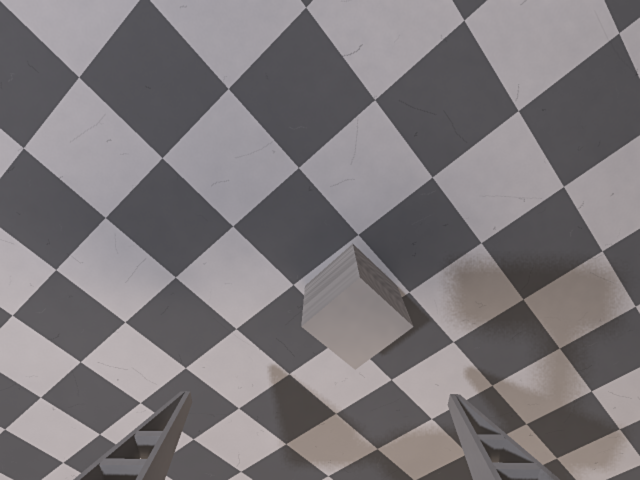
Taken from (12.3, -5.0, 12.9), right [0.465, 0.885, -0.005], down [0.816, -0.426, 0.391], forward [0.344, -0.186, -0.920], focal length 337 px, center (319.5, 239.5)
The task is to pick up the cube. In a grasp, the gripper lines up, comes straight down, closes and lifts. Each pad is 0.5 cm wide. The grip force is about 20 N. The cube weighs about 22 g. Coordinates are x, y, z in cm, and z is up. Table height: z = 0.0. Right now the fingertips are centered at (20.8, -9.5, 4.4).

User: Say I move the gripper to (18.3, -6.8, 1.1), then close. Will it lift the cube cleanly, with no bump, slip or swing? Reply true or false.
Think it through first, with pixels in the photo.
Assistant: Open fingertips: (238, 263) and (464, 265)
Their height above the table: 1.1 cm
Way in: clear.
The fingers overlap it by 1.8 cm from their tips.
They meet a corner or a slope.
That's too steep for friction to hold.
Answer: false

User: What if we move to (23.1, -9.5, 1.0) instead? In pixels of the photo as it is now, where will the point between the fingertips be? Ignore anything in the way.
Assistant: (343, 371)
